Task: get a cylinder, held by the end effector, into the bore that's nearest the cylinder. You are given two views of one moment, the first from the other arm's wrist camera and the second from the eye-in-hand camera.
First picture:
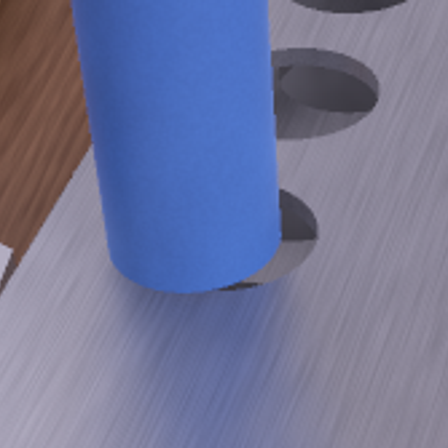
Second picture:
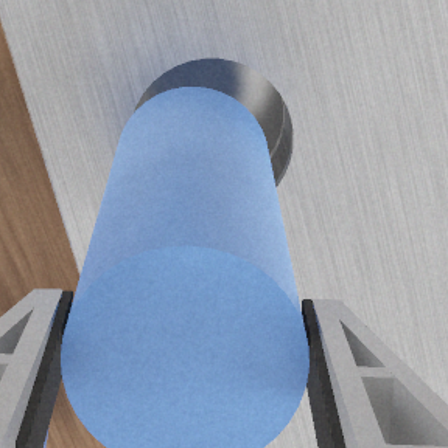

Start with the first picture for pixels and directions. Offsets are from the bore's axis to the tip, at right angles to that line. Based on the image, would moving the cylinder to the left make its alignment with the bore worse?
Yes
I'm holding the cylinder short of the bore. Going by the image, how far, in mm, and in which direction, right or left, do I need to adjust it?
5.3 mm, right
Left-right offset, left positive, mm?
5.3 mm
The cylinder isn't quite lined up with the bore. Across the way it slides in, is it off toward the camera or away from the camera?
toward
